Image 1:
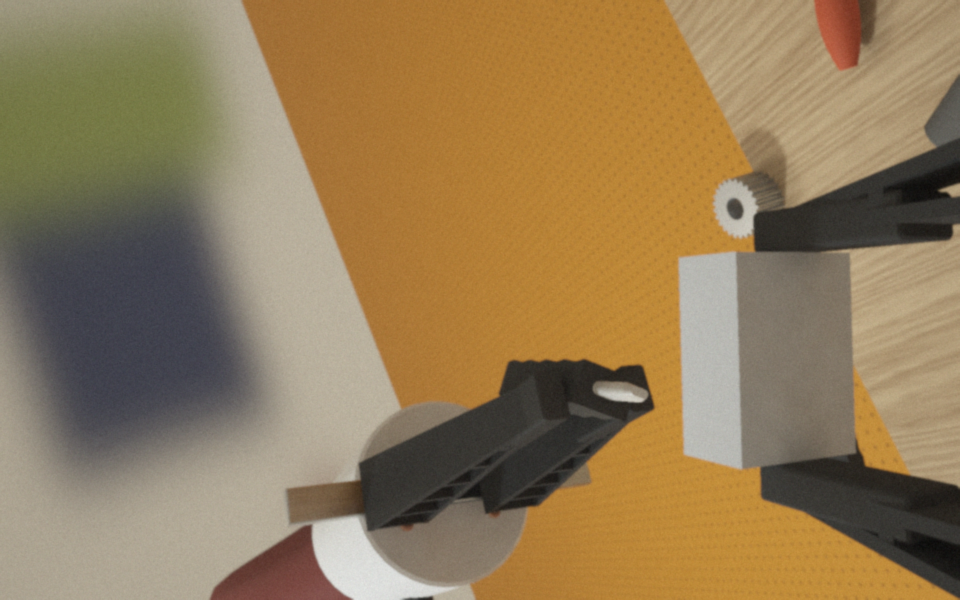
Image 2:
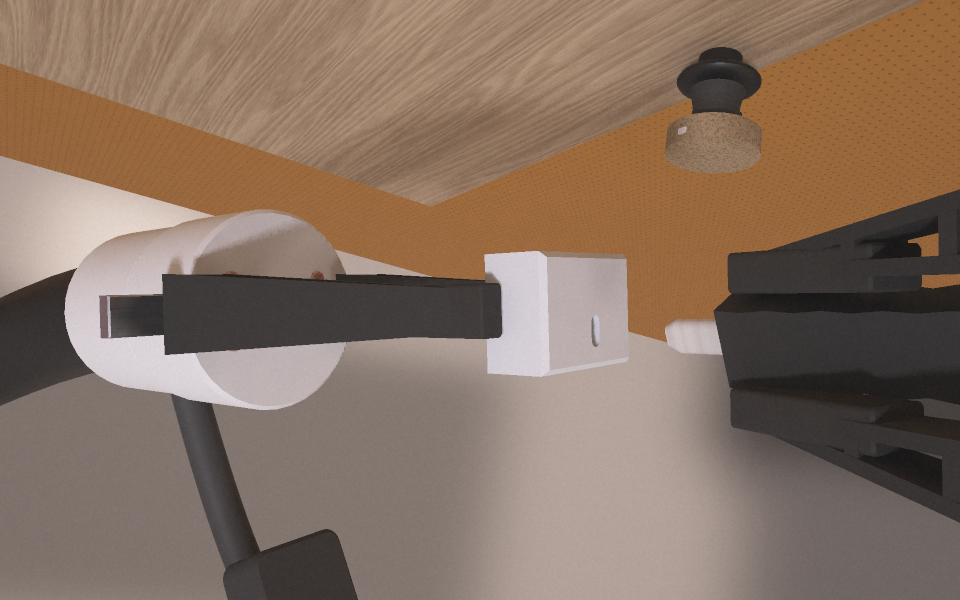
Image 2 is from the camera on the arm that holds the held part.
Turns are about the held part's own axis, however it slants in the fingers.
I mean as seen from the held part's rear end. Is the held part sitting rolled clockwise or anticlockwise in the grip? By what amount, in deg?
Anticlockwise, 22°
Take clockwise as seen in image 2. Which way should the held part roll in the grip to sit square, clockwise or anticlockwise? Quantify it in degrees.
Clockwise, 22°
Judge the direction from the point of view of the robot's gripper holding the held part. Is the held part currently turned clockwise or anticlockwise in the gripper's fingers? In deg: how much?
Anticlockwise, 22°
